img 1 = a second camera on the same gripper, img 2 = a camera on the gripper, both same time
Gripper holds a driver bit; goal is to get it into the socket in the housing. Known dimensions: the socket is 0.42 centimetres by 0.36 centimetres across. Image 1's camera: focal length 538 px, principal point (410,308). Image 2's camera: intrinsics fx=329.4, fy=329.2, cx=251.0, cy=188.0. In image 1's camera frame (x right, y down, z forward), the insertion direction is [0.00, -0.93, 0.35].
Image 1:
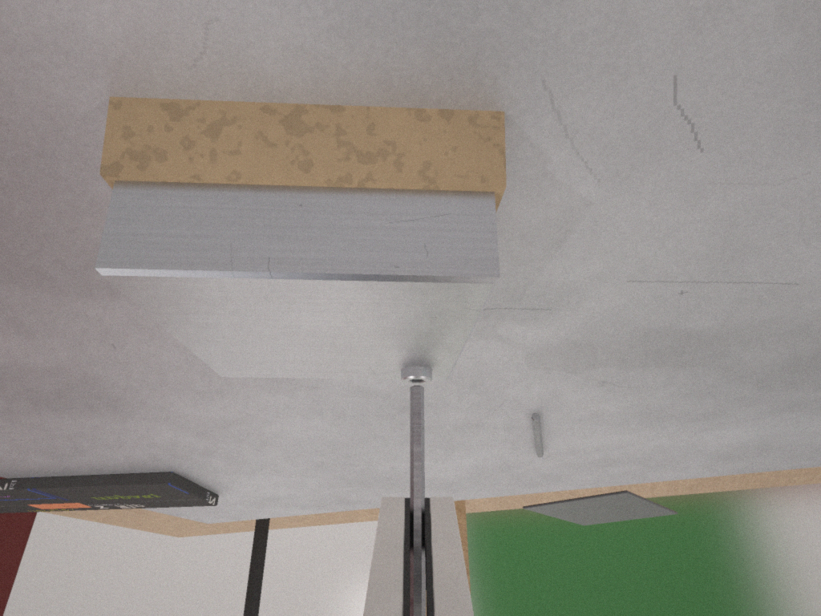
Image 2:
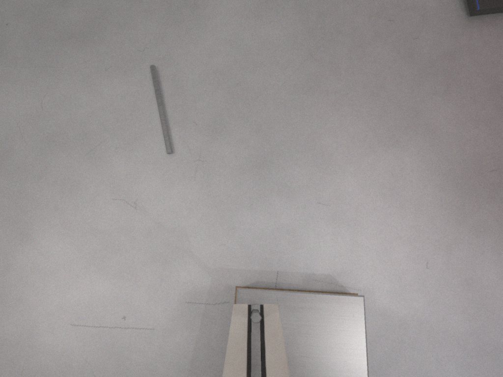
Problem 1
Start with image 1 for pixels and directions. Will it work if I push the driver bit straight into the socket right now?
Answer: No. Roll the driver bit 3 degrees clockwise, as seen from its tail end. Then slide it straight in.
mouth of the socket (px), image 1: (416,381)
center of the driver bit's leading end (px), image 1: (417,386)
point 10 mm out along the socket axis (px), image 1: (416,421)
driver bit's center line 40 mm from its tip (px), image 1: (417,561)
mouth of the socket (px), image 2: (255,313)
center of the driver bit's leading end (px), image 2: (255,313)
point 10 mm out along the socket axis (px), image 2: (255,313)
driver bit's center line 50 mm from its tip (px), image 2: (256,317)
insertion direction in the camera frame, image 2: [0.01, 0.34, 0.94]
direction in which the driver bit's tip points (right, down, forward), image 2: [0.01, 0.34, 0.94]
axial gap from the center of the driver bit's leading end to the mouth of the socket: 1.4 mm
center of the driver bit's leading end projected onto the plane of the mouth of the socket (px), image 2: (255,313)
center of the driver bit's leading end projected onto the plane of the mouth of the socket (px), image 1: (417,381)
